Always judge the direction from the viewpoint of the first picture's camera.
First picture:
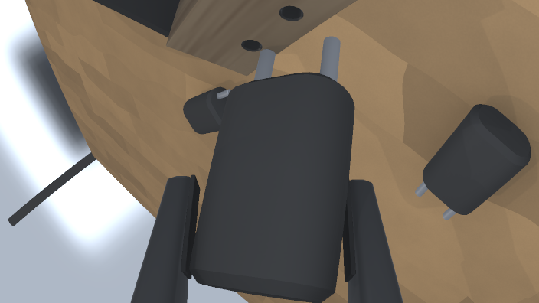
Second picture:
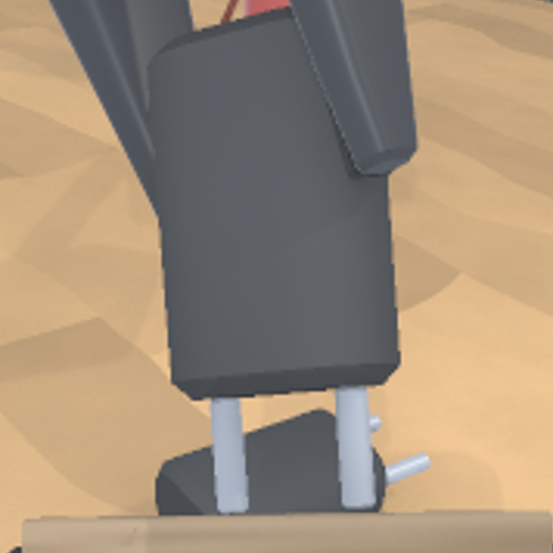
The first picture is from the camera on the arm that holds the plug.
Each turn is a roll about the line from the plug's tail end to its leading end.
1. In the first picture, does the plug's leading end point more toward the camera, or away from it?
away
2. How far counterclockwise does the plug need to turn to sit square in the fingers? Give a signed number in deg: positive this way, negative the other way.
-29
